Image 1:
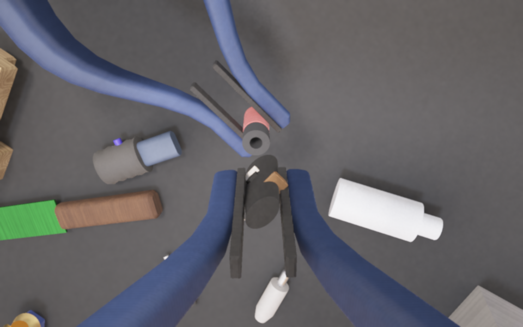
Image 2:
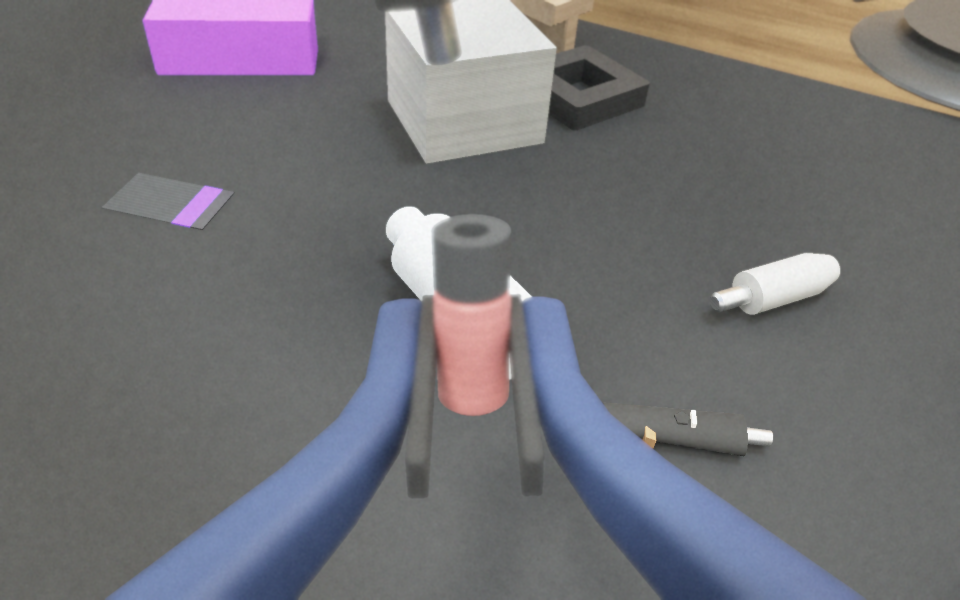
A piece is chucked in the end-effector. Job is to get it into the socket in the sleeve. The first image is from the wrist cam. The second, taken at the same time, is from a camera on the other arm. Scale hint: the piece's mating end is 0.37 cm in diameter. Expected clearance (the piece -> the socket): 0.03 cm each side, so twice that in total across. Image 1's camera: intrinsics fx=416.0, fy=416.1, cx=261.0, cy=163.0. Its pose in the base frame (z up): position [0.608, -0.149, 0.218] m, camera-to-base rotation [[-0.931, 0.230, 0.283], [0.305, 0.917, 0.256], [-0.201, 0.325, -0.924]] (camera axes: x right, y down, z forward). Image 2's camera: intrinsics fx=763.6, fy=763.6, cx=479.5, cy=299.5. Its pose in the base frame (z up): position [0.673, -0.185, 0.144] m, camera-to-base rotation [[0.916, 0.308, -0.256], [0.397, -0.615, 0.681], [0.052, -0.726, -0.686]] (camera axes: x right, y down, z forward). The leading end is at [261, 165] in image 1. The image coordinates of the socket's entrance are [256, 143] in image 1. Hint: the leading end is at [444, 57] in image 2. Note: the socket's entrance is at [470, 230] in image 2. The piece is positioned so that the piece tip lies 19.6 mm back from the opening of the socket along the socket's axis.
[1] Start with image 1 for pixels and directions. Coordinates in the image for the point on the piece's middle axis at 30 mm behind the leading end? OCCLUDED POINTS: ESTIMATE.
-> [262, 198]

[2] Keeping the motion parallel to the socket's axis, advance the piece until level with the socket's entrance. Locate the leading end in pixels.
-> [260, 137]

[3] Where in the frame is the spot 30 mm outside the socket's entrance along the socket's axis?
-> [255, 190]

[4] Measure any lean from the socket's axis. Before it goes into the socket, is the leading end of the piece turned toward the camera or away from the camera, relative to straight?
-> away

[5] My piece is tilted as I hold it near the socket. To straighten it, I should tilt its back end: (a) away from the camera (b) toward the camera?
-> a

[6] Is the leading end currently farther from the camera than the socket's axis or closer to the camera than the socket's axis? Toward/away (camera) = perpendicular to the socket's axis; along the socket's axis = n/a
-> Closer

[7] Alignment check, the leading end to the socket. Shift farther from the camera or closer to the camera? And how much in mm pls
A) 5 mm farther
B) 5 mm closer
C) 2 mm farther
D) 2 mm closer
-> C

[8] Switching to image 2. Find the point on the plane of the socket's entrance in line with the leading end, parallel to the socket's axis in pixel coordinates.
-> [449, 231]

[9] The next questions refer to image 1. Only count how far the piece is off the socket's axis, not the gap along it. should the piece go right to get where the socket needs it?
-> no

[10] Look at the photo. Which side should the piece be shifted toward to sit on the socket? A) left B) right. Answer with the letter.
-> A

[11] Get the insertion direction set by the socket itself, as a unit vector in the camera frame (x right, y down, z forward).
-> [-0.01, -0.46, 0.89]

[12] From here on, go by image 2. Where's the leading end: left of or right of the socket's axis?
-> Left

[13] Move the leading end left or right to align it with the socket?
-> Right
